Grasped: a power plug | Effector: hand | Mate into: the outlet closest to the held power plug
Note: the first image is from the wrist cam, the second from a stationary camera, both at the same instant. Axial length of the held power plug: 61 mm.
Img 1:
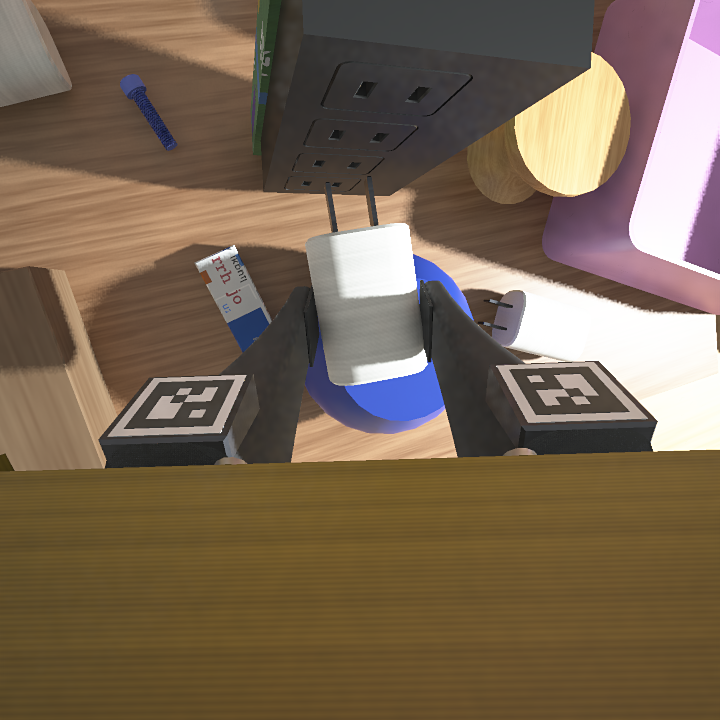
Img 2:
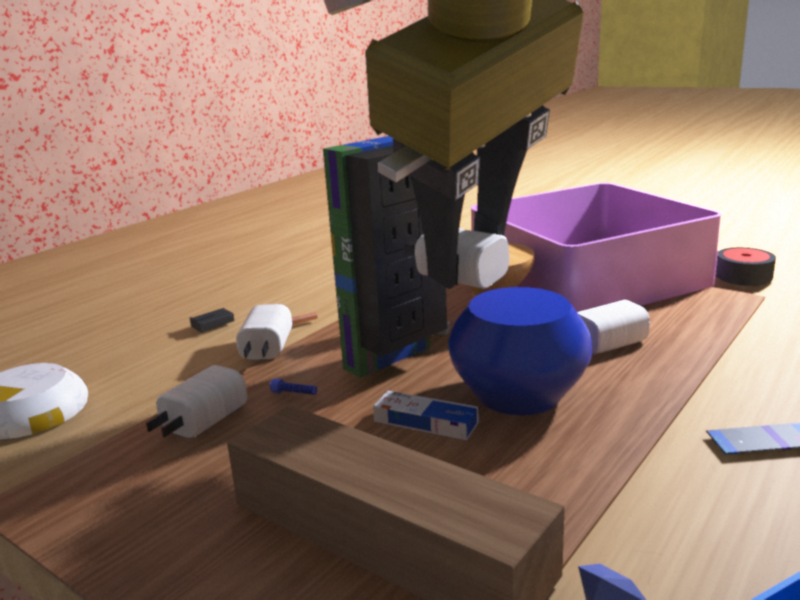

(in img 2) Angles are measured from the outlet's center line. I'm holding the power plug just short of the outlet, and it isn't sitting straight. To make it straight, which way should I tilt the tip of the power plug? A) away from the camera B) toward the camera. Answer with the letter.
A
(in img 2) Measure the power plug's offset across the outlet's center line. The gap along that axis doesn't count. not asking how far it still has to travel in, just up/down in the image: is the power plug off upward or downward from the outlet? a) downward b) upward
a
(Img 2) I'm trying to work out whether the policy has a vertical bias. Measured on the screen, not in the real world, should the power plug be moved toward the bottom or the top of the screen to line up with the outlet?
Top
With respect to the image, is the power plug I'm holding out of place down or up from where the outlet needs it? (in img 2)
down
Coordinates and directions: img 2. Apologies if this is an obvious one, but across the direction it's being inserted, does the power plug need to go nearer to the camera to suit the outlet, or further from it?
nearer
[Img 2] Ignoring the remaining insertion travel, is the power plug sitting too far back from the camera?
Yes.
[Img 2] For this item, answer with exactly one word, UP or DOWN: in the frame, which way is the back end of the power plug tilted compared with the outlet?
UP
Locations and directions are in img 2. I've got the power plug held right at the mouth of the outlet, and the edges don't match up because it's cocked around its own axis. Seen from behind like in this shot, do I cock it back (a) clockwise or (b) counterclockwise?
a
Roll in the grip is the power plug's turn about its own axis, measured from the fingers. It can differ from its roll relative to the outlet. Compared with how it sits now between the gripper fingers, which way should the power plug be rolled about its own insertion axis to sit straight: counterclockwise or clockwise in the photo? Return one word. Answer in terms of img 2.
counterclockwise
